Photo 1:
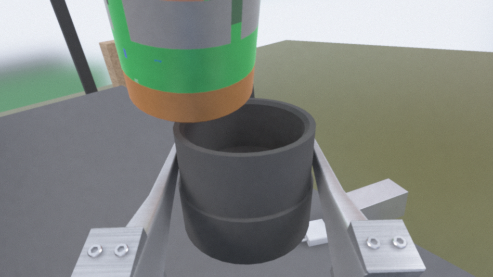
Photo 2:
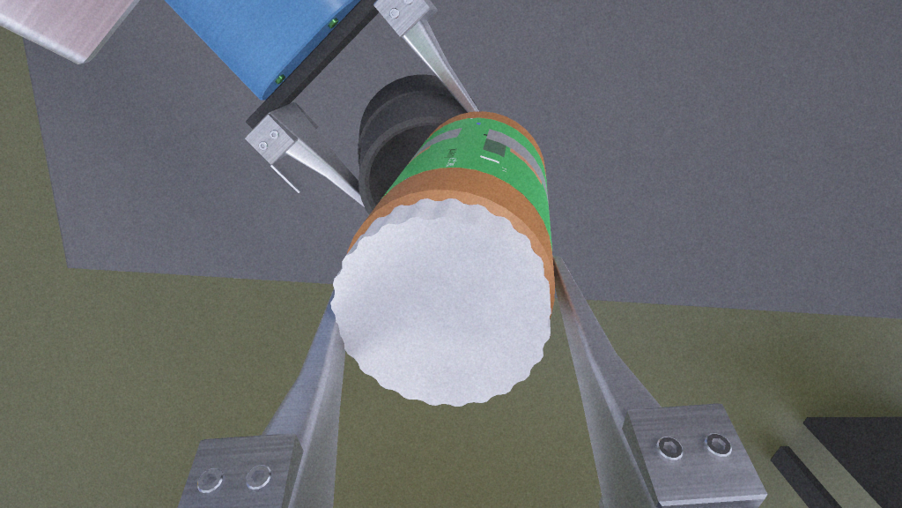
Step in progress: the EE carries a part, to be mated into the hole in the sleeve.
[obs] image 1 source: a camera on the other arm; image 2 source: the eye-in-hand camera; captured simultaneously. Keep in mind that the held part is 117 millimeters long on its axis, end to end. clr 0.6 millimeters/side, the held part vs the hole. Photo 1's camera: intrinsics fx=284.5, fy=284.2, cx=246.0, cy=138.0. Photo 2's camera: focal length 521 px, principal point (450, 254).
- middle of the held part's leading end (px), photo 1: (192, 86)
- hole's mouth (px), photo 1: (244, 120)
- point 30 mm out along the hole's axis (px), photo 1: (242, 57)
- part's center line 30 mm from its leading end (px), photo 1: (187, 22)
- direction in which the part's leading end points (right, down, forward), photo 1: [-0.06, 0.72, 0.69]
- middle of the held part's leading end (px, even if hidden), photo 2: (480, 175)
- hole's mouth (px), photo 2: (430, 184)
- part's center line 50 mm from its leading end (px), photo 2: (468, 217)
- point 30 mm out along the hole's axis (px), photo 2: (435, 217)
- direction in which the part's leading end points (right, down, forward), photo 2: [0.14, -0.43, 0.89]
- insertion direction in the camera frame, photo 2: [-0.11, -0.58, 0.81]
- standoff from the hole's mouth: 16.0 mm
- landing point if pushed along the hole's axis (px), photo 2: (475, 160)
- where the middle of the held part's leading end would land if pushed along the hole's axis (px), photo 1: (196, 118)
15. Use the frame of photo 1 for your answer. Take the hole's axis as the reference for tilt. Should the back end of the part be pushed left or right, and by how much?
Left, 3°
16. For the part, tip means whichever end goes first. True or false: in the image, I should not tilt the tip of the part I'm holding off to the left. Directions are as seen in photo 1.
True
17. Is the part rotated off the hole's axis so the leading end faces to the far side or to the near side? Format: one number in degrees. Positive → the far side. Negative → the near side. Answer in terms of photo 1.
17
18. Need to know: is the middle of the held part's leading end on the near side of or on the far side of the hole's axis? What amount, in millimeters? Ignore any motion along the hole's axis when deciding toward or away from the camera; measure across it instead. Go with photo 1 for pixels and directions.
far side, 7.4 mm
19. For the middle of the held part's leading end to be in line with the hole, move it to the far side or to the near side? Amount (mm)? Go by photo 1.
near side, 7.4 mm
